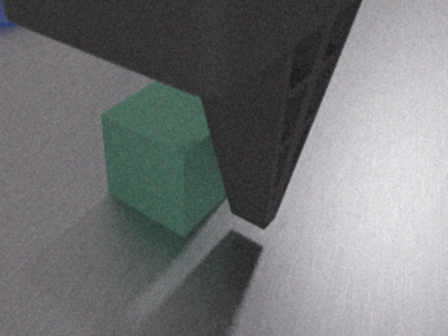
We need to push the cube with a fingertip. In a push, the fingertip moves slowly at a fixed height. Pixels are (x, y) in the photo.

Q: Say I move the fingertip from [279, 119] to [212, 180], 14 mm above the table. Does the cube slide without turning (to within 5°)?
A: No.
